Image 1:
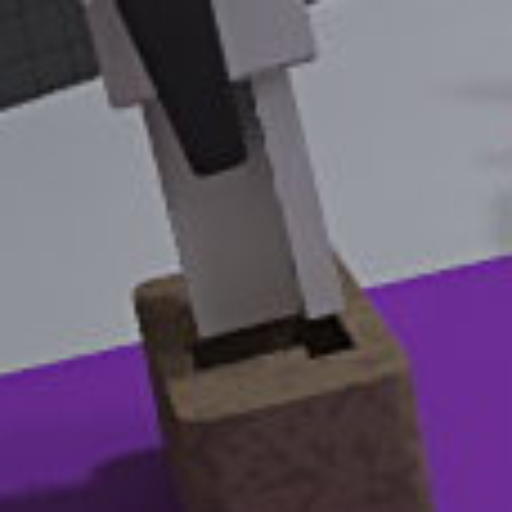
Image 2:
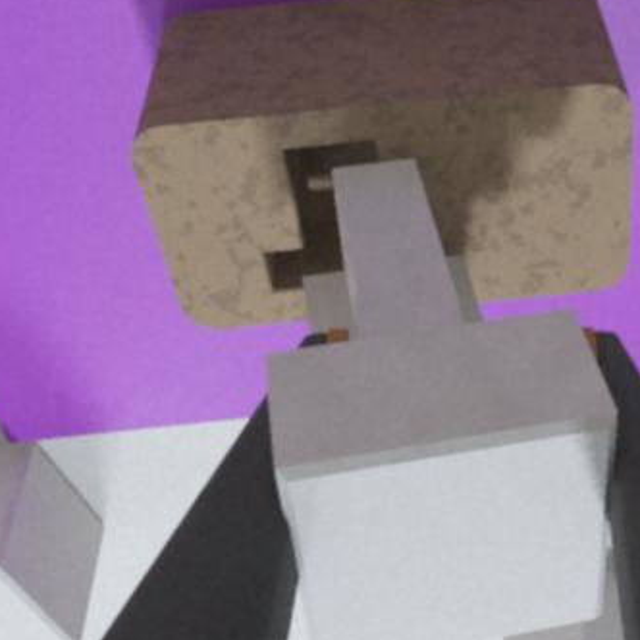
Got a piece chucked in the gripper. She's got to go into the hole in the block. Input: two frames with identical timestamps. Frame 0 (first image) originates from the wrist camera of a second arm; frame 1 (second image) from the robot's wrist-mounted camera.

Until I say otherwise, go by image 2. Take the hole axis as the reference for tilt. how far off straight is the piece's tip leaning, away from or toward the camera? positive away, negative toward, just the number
+3°

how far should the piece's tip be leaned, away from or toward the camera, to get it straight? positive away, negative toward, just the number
-3°

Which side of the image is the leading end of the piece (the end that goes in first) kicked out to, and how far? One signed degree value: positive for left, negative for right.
7°

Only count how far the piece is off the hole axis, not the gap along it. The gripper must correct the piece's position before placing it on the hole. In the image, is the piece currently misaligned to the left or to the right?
To the right

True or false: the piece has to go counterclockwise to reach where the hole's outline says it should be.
True.

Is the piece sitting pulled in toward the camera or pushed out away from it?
Pushed out away from the camera, 1 mm.
